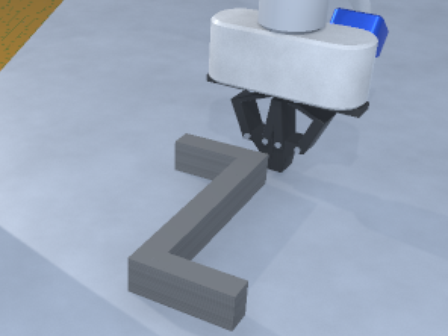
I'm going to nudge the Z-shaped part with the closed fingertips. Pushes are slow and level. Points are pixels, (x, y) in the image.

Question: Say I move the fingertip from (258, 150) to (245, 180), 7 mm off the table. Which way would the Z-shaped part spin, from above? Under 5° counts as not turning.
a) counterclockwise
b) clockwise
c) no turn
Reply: c
